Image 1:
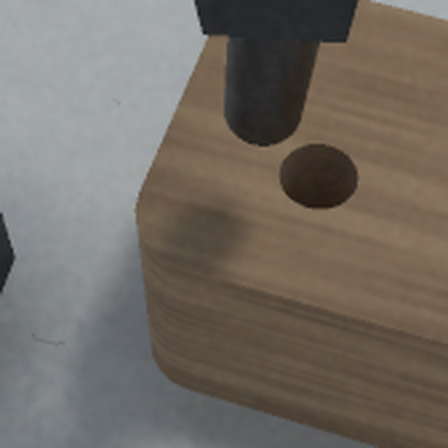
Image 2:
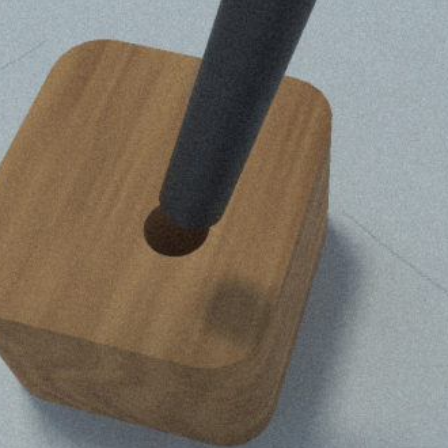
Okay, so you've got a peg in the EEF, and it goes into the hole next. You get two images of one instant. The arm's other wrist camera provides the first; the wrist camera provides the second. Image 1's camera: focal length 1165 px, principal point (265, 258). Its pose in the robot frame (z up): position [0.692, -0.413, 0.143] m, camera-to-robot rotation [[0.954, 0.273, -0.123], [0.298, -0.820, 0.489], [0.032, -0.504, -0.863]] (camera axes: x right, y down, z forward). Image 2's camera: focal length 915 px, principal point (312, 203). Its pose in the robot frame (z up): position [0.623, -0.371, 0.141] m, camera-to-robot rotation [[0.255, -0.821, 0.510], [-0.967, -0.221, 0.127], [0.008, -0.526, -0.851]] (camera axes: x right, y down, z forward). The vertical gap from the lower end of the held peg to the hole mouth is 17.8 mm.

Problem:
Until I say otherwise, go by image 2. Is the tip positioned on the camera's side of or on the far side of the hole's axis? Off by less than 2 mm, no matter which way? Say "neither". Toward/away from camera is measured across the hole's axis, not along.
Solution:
camera's side
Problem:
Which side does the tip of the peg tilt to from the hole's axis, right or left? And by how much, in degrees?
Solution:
left, 17°
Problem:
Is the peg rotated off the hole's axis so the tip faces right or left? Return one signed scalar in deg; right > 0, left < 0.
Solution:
-17
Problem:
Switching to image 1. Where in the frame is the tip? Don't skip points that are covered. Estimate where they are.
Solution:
(263, 108)
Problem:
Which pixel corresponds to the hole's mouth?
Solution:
(318, 176)
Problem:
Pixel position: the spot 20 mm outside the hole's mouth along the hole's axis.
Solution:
(333, 62)
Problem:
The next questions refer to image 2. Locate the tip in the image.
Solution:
(192, 201)
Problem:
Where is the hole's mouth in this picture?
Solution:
(176, 227)
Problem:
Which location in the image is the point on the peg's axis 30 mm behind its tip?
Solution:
(258, 24)
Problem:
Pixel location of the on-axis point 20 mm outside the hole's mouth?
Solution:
(156, 142)
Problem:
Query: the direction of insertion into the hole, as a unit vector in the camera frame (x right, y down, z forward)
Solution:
[-0.01, 0.53, 0.85]
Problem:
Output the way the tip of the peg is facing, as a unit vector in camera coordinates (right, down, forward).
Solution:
[-0.30, 0.53, 0.79]
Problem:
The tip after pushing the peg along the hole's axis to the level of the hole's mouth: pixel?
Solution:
(206, 271)
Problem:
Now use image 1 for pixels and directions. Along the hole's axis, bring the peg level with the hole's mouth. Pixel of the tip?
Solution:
(258, 205)
